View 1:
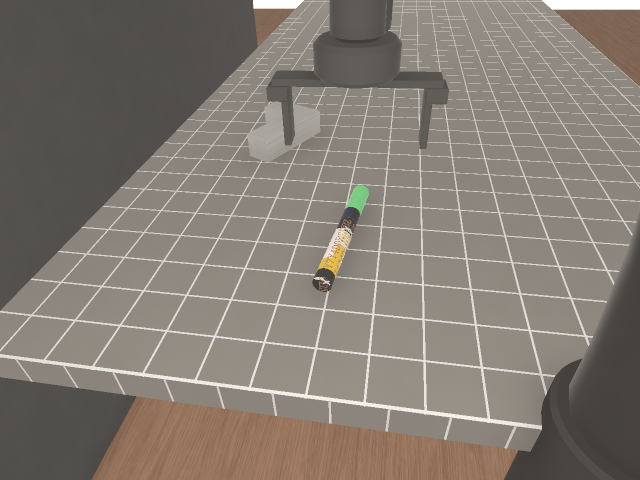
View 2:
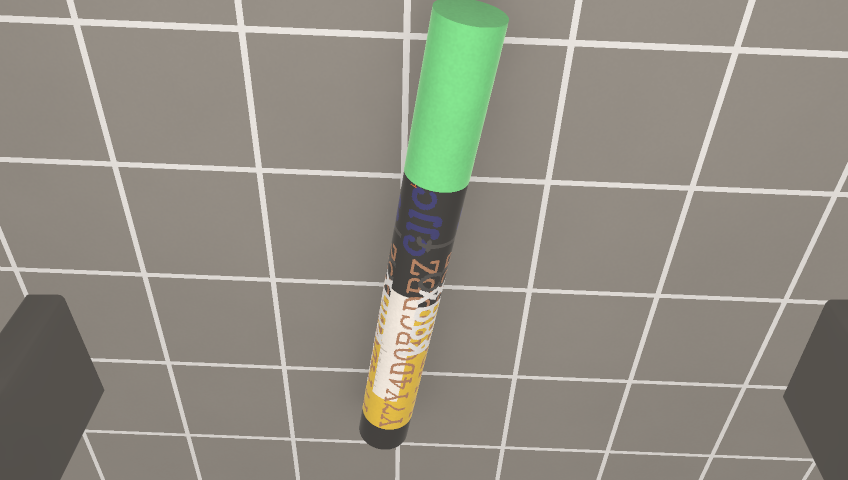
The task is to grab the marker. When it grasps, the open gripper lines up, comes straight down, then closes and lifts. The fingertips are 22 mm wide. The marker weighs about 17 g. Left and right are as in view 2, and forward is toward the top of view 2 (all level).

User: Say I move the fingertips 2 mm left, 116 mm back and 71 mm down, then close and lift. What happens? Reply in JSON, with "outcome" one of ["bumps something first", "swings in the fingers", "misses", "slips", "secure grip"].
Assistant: {"outcome": "secure grip"}

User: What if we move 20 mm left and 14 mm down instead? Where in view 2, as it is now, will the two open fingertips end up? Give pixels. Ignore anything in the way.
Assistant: (4, 284) and (648, 288)

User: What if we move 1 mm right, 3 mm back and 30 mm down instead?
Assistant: (161, 239) and (738, 242)

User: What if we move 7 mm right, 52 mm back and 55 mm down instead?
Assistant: (255, 332) and (676, 335)

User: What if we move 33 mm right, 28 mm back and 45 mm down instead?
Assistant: (342, 292) and (826, 295)
